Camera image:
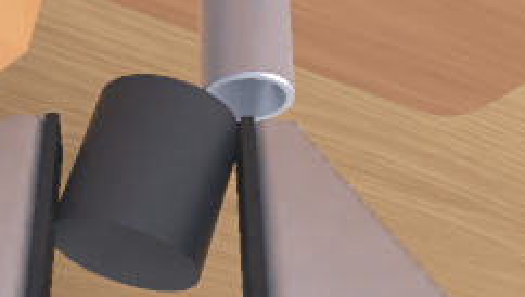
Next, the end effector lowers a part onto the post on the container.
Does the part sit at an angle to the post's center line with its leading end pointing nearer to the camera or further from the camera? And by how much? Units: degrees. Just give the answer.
1.5 degrees further

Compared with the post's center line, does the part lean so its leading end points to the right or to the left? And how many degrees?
16.0 degrees right

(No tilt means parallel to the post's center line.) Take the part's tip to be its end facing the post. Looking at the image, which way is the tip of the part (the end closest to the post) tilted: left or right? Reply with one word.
right

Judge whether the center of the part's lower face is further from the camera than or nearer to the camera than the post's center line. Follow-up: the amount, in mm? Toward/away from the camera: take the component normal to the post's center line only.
3.4 mm nearer

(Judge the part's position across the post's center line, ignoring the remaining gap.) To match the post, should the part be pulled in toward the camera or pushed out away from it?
Pushed out
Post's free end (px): [247, 99]
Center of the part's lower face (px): [171, 116]
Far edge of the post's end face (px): [245, 122]
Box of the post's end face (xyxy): [199, 73, 294, 122]
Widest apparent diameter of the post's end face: 95 px
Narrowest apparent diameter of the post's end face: 49 px
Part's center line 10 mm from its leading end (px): [142, 199]
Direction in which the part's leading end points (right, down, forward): [0.29, -0.85, 0.43]
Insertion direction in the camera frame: [0.01, -0.90, 0.44]
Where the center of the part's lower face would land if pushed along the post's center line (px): [171, 84]
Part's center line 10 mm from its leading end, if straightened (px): [170, 203]
